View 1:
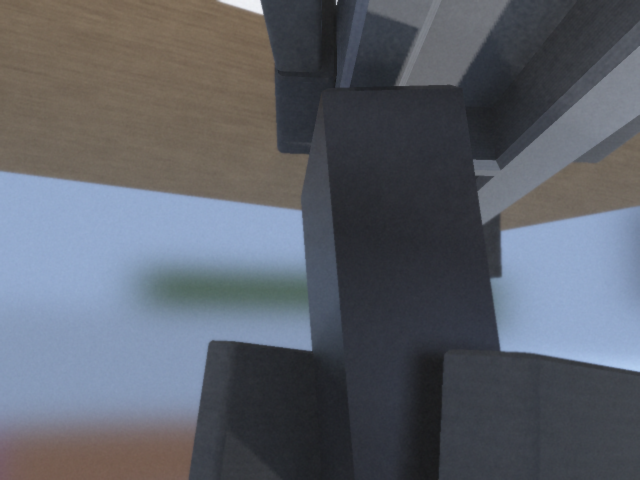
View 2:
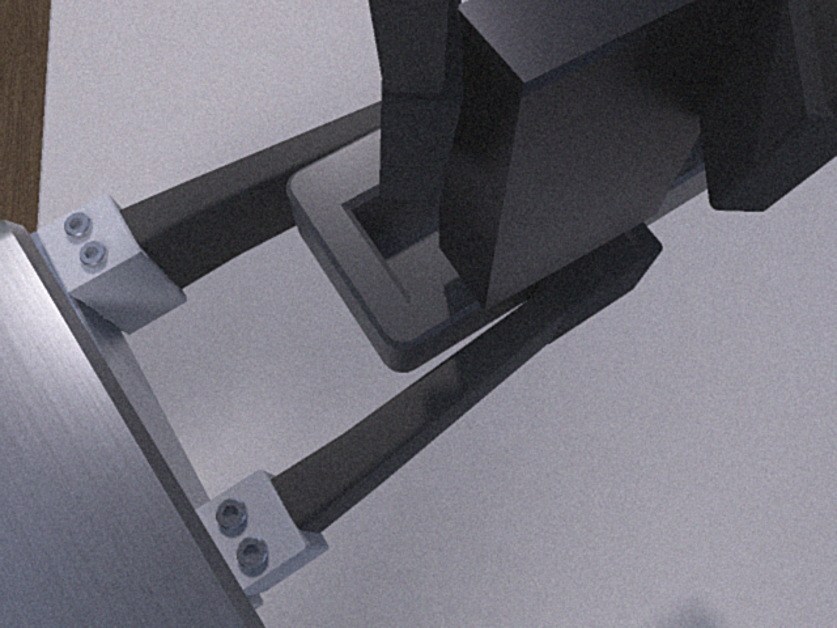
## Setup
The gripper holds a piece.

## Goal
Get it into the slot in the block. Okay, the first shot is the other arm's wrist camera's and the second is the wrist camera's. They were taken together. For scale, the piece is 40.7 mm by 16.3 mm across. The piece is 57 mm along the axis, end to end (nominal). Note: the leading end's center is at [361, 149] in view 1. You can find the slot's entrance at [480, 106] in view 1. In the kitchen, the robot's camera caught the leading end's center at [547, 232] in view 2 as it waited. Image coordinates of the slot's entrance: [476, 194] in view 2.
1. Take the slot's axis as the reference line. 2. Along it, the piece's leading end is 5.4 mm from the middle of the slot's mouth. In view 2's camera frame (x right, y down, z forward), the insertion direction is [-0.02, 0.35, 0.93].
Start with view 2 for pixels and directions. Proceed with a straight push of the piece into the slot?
No. Tilt the piece's tail end 3.2° right and 4.0° closer to the camera, pivoting on its leading end. Move the piece 16.0 mm left and 7.3 mm farther from the camera. Then push it straight in.
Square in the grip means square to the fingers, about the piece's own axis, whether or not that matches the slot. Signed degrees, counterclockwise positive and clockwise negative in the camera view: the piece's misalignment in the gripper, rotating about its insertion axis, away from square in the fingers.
30.9°
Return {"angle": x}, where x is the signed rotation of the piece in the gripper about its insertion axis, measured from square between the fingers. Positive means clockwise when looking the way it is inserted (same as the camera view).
{"angle": -30.9}
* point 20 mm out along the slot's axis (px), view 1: [490, 239]
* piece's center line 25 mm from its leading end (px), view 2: [571, 151]
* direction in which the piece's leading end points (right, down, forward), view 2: [0.01, 0.43, 0.90]
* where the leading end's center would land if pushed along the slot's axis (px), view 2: [542, 245]
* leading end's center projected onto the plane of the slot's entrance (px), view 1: [361, 117]
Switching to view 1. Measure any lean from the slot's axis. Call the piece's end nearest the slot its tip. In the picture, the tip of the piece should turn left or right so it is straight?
right
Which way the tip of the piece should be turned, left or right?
It should be turned to the right.
